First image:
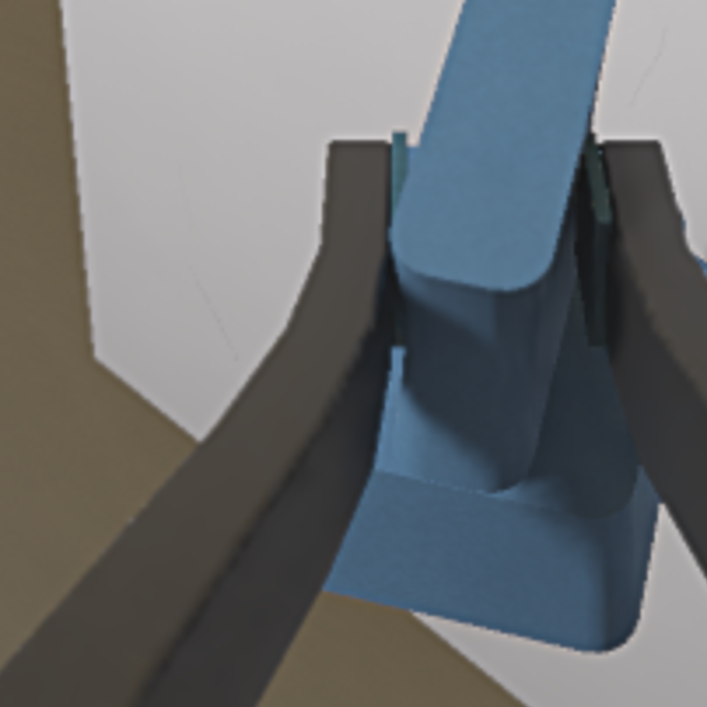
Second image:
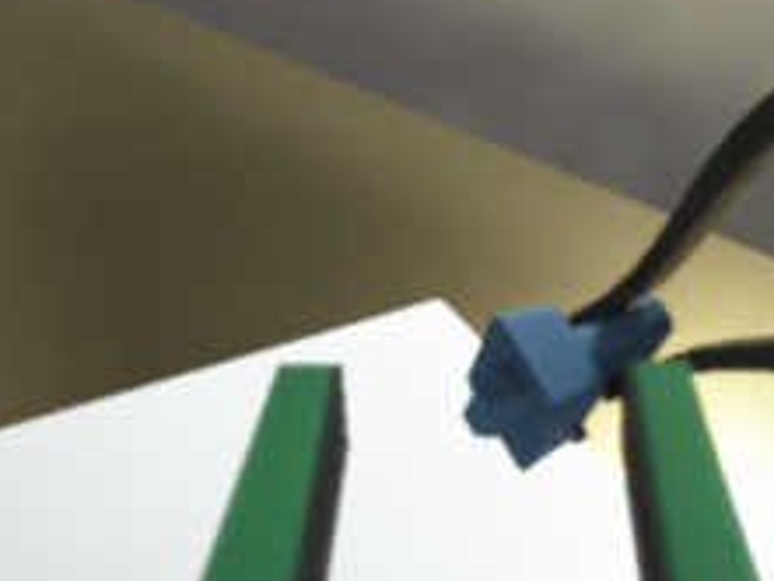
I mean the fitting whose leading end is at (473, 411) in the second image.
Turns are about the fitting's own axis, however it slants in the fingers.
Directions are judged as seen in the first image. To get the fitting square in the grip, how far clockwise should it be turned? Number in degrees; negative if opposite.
-14
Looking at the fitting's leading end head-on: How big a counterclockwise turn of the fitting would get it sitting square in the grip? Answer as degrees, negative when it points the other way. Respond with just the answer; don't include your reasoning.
-14
